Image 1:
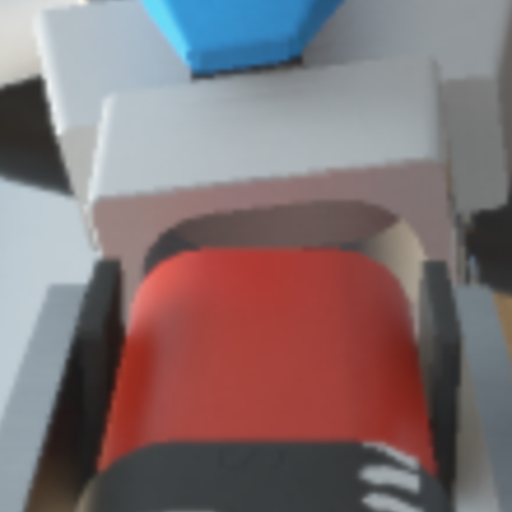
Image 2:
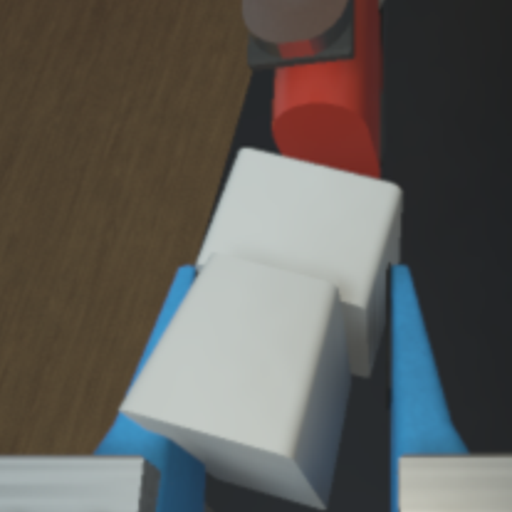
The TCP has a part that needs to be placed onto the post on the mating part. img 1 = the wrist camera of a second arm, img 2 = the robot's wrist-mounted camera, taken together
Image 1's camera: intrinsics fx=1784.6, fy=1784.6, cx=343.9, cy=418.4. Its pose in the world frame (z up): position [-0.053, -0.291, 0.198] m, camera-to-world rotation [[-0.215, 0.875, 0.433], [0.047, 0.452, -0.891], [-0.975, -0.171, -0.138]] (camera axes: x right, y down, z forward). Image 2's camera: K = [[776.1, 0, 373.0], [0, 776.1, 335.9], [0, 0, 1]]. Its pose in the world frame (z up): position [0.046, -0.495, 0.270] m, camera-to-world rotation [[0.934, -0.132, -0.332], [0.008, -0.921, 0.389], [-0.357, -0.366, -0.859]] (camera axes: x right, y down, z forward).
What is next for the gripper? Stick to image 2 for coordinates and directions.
Tilt the part's back end 16° right and 4° toward the camera, pivoting on its leading end. Turn it 9° counterclockwise, as seen from its back end. Move the part 0.7 mm toward the camera. Then guide it straight on.
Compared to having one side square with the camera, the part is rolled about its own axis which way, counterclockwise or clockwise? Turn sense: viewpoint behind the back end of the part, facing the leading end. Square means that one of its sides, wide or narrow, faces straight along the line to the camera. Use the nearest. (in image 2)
Counterclockwise
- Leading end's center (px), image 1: (283, 276)
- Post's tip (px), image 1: (272, 324)
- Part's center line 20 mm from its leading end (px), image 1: (287, 148)
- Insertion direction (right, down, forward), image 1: [0.02, 0.45, -0.89]
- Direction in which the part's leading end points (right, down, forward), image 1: [0.01, 0.68, -0.73]
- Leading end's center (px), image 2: (328, 222)
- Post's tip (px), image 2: (328, 154)
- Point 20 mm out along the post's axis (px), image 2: (325, 278)
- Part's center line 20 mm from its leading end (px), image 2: (285, 351)
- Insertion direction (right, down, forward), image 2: [0.00, -0.93, 0.37]
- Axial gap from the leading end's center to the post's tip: 10.8 mm
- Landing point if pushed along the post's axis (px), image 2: (329, 157)
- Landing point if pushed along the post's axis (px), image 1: (282, 324)
